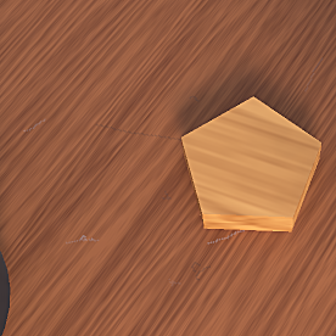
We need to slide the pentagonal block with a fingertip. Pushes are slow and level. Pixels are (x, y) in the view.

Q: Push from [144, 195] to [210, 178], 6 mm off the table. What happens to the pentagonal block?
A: It slides along with almost no turn.

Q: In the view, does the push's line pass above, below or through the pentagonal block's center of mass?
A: Through it

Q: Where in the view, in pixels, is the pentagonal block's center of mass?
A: [250, 168]
